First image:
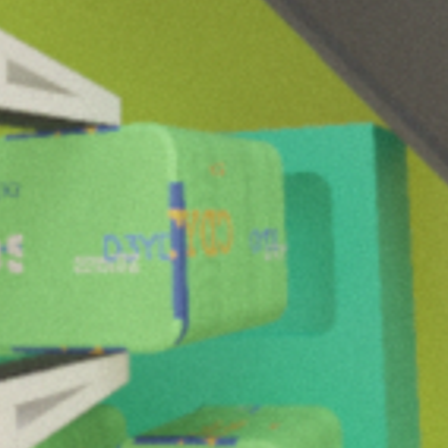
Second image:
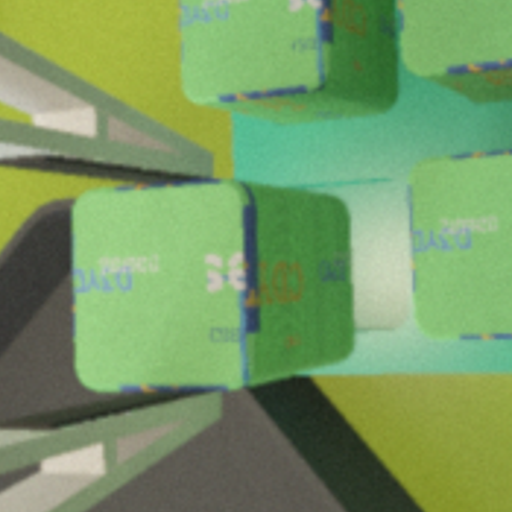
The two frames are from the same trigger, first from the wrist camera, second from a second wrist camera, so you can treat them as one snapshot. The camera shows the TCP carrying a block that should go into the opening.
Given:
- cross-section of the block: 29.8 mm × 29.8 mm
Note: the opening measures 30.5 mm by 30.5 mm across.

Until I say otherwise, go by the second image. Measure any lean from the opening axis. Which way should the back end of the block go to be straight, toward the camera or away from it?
Away from the camera, by 3°.

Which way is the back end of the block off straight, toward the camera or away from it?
Toward the camera, by 3°.

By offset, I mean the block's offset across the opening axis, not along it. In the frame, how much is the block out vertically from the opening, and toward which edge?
4.3 mm, toward the bottom edge

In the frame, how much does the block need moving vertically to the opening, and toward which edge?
4.3 mm, toward the top edge

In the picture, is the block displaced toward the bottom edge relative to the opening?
Yes
